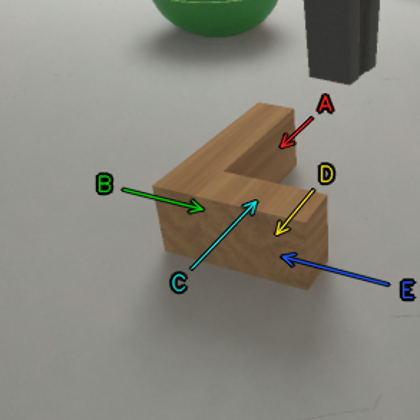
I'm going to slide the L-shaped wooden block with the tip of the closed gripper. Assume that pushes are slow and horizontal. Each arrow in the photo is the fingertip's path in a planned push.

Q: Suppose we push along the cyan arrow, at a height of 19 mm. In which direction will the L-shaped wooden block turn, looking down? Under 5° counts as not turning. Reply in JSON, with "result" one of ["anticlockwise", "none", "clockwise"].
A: {"result": "anticlockwise"}
